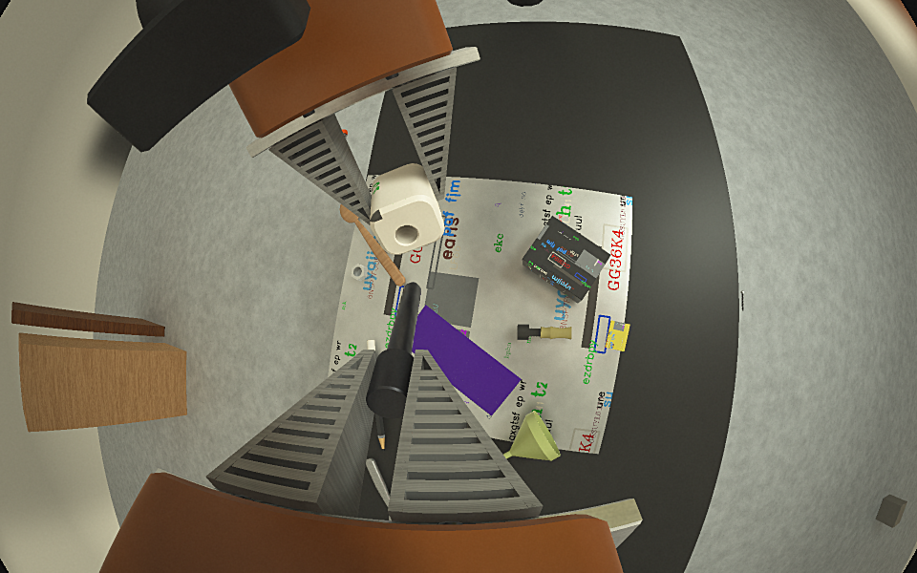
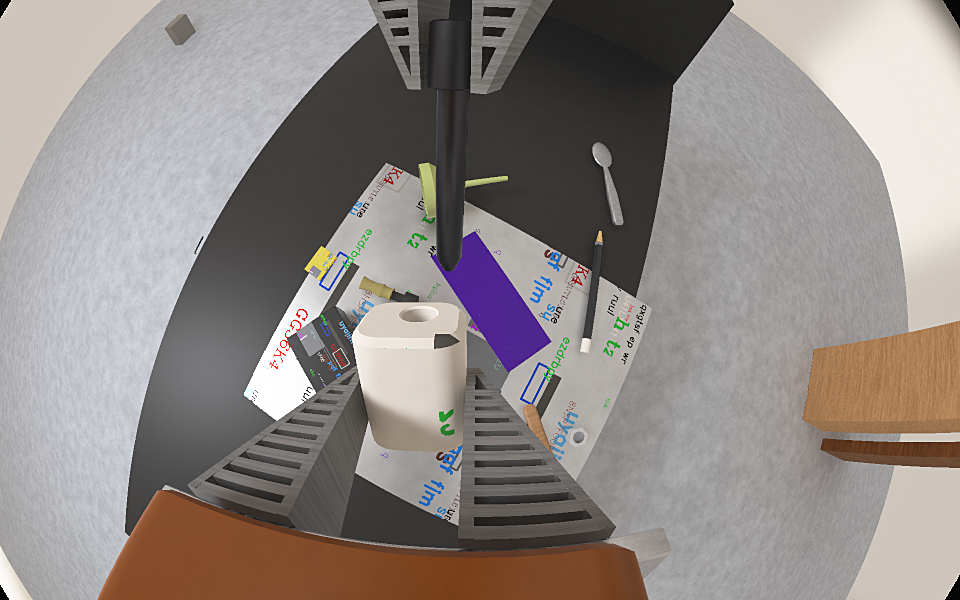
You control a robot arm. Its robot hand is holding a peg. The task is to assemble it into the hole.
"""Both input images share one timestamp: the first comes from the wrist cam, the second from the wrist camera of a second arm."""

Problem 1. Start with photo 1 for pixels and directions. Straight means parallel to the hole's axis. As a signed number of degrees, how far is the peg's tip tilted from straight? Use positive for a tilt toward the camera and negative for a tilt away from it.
-18°
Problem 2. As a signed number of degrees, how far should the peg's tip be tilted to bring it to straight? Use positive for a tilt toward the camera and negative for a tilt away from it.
+18°
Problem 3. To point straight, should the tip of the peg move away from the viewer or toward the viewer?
toward
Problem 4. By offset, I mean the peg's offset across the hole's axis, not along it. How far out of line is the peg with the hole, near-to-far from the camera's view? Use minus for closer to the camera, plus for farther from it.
+24 mm
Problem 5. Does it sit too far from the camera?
Yes.
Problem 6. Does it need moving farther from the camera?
No.
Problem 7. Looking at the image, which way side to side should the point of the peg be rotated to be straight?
Left
